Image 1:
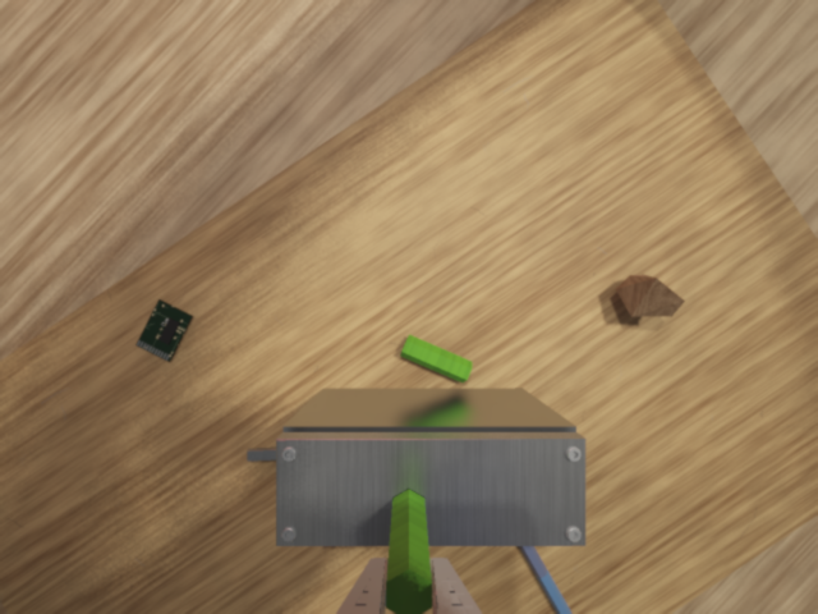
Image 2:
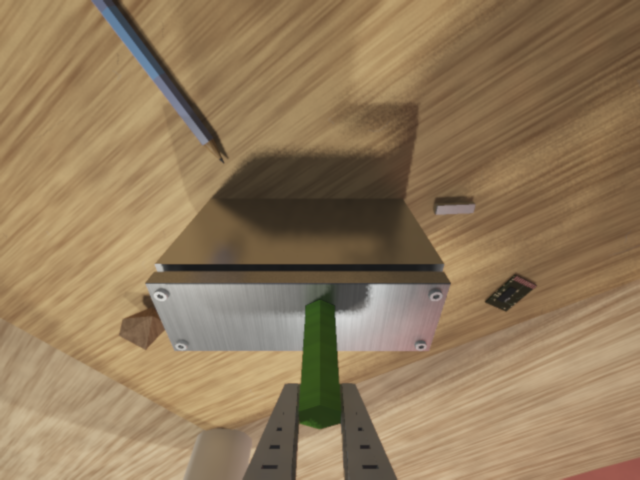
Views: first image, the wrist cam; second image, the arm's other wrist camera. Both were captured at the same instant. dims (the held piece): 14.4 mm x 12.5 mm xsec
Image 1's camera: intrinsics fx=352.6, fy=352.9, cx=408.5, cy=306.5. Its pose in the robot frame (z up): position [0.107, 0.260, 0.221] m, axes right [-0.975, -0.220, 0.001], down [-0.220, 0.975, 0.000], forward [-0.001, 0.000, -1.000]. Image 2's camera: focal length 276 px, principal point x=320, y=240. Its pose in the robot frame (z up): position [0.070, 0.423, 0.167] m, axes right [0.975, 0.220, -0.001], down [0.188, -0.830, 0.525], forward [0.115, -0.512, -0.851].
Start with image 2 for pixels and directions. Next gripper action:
It's lined up and straight, so guide it straight in.
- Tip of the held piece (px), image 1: x=408, y=507
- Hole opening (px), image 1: x=408, y=507
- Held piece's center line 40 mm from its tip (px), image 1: x=409, y=588
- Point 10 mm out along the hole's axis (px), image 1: x=408, y=522
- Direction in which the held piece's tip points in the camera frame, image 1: [0.00, 0.00, 1.00]
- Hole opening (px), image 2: x=320, y=311
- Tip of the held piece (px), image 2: x=320, y=311
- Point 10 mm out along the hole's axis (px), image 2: x=320, y=330
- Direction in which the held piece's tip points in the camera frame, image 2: [0.00, -0.52, 0.85]
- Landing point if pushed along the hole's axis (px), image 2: x=320, y=311
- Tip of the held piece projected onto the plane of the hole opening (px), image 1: x=408, y=507
